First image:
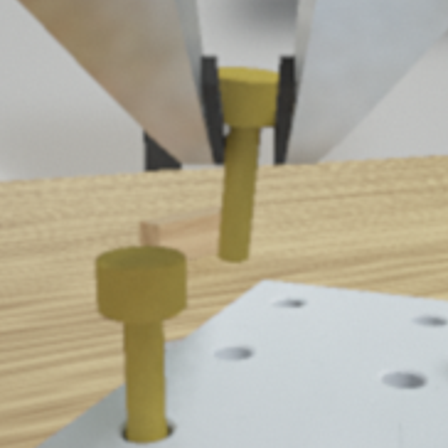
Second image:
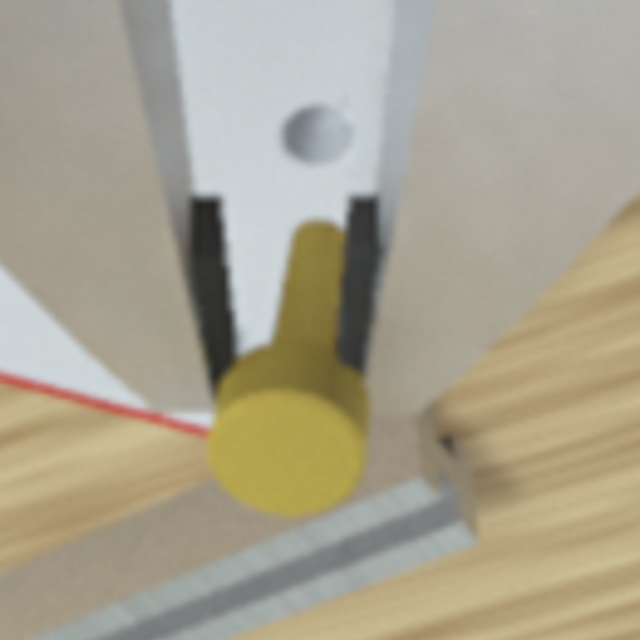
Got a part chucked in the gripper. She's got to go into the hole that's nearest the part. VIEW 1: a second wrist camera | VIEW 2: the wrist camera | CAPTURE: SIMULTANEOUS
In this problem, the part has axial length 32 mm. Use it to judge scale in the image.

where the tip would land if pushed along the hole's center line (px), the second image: [317, 127]
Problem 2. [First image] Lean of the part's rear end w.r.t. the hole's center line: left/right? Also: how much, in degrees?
5.1° right
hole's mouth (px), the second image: [318, 139]
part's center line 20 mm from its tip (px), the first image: [243, 146]
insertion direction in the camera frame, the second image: [0.00, -0.78, 0.62]
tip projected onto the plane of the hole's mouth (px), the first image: [233, 354]
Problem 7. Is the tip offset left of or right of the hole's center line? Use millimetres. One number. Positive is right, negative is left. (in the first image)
0.0
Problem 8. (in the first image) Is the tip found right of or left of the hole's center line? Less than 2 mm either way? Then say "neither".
neither
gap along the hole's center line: 18.5 mm
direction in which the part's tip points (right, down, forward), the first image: [-0.09, 0.93, 0.36]
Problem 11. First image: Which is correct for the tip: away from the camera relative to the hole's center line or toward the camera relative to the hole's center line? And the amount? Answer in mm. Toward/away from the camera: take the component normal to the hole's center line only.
1.4 mm toward
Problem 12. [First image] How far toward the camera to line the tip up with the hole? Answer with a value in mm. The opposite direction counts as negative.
-1.4
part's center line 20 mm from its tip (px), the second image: [300, 367]
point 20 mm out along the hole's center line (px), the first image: [232, 246]
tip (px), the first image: [233, 256]
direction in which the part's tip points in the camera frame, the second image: [0.09, -0.67, 0.74]
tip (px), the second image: [319, 244]
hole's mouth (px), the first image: [233, 351]
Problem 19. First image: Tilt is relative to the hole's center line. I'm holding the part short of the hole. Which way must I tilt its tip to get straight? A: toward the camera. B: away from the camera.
A
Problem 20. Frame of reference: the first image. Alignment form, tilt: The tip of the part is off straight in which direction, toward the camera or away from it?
The tip is off straight by 9.3° away from the camera.
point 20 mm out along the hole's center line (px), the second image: [320, 267]
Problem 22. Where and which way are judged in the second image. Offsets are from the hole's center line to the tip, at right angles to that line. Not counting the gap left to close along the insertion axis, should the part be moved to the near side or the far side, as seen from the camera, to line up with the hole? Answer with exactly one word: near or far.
far
